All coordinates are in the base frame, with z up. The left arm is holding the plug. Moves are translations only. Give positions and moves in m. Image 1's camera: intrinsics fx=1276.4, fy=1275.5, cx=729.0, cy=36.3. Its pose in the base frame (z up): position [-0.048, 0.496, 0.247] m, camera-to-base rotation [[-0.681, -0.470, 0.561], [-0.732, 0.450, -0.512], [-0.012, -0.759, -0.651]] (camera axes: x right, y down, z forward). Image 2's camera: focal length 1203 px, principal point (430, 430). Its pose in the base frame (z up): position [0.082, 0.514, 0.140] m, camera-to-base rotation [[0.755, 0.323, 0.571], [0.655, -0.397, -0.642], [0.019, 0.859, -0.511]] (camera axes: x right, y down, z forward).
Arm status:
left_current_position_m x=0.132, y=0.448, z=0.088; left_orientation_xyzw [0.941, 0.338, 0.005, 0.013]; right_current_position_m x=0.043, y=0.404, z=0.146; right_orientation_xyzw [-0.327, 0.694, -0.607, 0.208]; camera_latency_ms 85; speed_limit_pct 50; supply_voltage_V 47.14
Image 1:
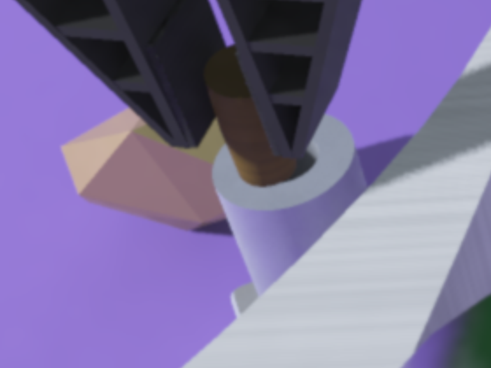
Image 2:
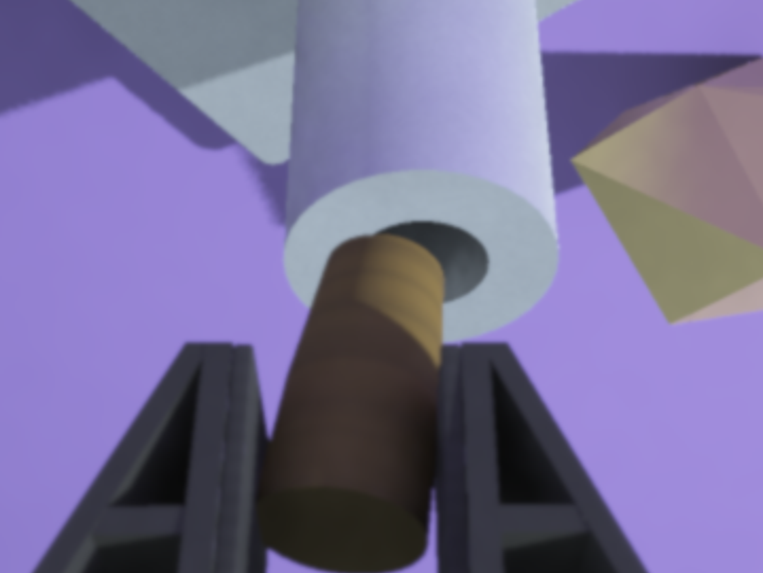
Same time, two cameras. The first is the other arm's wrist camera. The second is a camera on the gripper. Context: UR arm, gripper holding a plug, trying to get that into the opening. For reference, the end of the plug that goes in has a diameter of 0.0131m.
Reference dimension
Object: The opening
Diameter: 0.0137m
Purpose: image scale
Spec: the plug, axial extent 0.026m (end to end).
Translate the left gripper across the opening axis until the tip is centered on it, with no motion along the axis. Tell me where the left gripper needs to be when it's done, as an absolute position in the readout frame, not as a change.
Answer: x=0.142, y=0.442, z=0.088
